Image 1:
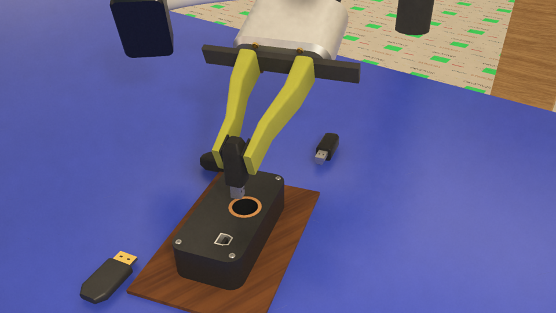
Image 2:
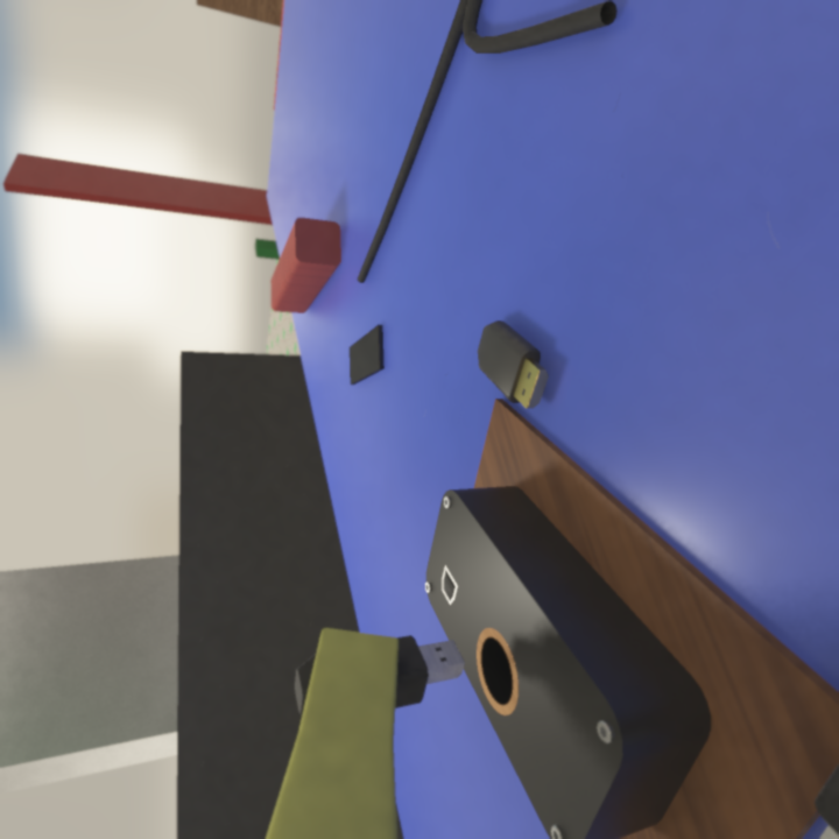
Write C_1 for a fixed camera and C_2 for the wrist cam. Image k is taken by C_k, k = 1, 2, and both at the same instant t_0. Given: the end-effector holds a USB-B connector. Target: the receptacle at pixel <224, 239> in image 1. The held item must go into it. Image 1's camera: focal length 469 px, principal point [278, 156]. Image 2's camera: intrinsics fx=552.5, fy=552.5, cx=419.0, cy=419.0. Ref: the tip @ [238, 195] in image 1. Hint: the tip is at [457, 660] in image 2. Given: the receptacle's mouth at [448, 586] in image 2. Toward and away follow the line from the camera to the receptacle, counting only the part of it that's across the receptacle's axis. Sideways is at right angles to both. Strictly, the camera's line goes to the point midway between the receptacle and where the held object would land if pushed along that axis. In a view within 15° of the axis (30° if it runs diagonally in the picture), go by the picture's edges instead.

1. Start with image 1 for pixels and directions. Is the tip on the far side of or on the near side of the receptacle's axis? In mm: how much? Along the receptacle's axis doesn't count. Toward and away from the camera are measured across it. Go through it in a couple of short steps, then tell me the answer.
Image 1: tip at [238, 195], receptacle at [224, 239]
Image 2: tip at [457, 660], receptacle at [448, 586]
Let g be the gap along the axis, d the offset away from image 1's camera, and s the offset to the right in image 1
s ≈ 11.5 mm
In image 1 it looks 27.9 mm out along the axis: 0.73 g + 0.68 d - 0.02 s = 27.9
In image 2 it looks 0.5 mm out along the axis: 0.91 g - 0.39 d + 0.13 s = 0.5
Solving: g = 11.4 mm, d = 29.1 mm
=> far side, 29.1 mm

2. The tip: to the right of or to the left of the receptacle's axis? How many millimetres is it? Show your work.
Tip at [238, 195], receptacle at [224, 239]
Gap along the axis ≈ 11.5 mm
Pushed straight in, it lands at [239, 208]
Its miss has a component of 17.6 px right
Scale that way ≈ 1.53 px/mm
Offset = 17.6 / 1.53 = 11.5 mm
=> right, 11.5 mm
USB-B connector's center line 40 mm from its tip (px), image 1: [234, 145]
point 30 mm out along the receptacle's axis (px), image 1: [220, 202]
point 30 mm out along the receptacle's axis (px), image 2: [362, 598]
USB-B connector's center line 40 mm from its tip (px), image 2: [313, 688]
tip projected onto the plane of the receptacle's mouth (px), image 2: [493, 653]
